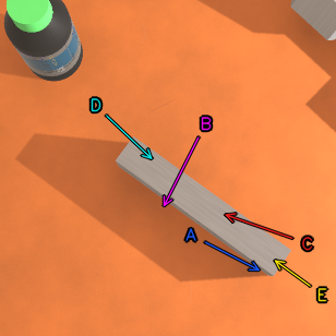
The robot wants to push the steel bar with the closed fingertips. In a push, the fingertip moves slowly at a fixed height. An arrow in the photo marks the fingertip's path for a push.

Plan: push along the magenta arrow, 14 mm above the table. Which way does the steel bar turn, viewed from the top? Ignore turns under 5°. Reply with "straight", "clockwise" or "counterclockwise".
counterclockwise
